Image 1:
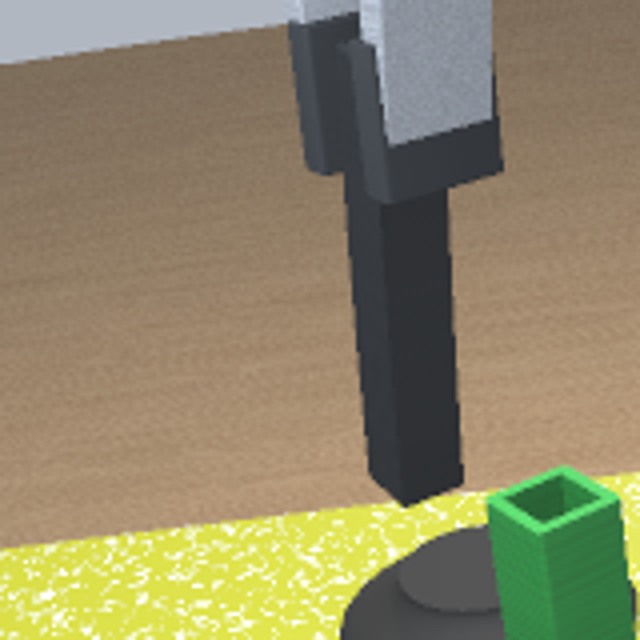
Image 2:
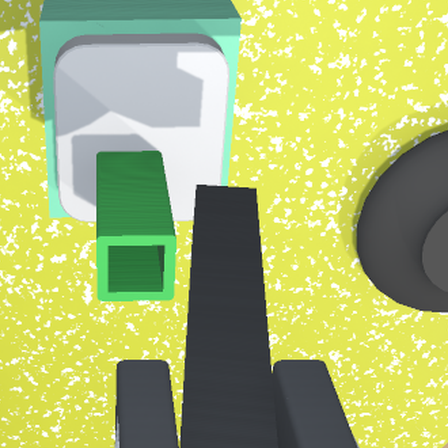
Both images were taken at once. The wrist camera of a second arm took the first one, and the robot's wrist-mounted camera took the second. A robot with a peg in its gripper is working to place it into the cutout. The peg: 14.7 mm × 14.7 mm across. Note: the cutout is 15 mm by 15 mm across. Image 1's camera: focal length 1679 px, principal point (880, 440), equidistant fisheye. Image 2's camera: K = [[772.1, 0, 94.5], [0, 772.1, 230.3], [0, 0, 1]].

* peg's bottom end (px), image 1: (416, 484)
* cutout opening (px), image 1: (552, 498)
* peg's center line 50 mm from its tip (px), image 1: (400, 270)
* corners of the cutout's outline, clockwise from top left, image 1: (502, 498), (561, 473), (602, 497), (542, 524)
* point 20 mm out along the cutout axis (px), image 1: (541, 410)
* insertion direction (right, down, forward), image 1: [0.02, 0.89, 0.46]
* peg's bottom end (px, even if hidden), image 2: (223, 209)
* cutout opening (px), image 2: (136, 269)
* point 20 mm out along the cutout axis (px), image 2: (139, 314)
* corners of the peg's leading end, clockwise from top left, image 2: (200, 186), (251, 189), (246, 233), (196, 229)
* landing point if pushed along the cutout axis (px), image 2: (222, 204)
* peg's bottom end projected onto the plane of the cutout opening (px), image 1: (418, 495)
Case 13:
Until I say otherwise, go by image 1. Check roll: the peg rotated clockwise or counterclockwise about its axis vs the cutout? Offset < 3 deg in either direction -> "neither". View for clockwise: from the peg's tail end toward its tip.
neither
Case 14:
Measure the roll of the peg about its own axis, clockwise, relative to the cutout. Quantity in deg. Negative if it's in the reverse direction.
+1
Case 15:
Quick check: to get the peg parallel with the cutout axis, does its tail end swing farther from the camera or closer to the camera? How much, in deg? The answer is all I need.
farther, 7 deg
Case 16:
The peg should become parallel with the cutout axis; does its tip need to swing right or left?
right
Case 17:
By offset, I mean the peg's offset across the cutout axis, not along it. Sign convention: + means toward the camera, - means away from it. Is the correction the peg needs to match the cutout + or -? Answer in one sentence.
The correction is +.
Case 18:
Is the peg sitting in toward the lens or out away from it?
out
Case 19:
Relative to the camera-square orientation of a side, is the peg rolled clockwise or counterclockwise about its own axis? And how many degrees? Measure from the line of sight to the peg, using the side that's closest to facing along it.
counterclockwise, 28 deg
